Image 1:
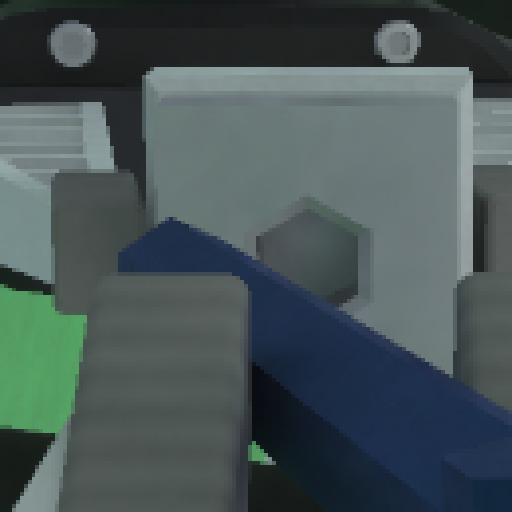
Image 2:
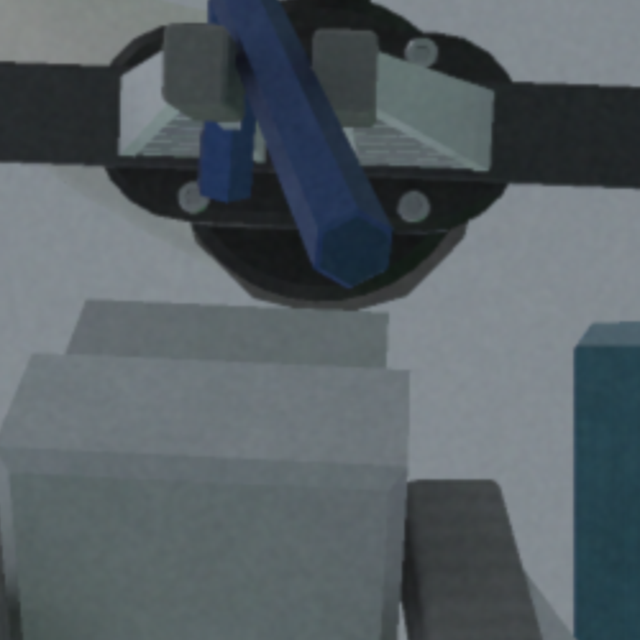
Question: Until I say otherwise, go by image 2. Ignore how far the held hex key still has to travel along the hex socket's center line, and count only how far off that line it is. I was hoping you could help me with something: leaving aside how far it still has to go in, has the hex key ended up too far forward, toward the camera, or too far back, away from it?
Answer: forward

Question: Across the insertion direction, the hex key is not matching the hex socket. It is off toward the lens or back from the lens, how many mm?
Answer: Toward the lens, 4 mm.

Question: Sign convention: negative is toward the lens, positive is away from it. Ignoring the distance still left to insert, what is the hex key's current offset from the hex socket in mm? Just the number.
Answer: -4

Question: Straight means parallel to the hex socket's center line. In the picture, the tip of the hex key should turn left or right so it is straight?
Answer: left

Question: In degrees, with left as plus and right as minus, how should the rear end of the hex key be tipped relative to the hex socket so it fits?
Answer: -13°

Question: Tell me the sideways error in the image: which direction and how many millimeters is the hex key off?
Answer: Right, 7 mm

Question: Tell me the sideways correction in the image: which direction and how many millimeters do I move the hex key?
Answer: Left, 7 mm
